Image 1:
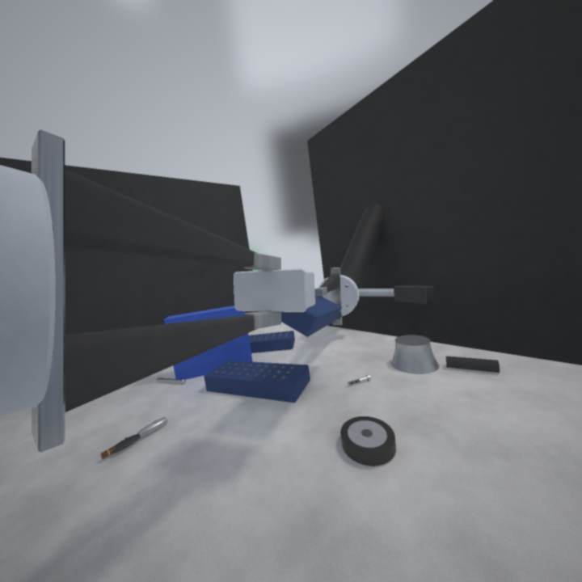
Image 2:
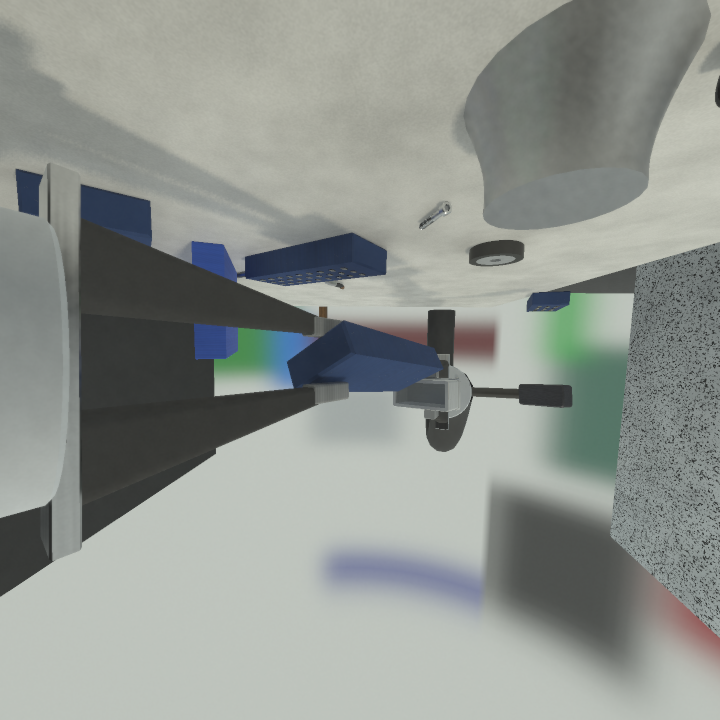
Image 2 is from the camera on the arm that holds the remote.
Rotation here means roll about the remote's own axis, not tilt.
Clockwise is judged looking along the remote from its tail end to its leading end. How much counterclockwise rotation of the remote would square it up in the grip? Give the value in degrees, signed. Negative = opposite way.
-27

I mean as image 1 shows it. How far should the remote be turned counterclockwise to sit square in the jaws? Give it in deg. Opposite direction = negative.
+27

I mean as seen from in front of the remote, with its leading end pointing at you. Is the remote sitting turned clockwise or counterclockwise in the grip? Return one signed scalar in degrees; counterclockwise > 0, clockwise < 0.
-27

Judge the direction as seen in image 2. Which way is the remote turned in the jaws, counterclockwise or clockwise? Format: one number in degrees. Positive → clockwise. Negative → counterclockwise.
-27

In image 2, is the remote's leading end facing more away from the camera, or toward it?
away
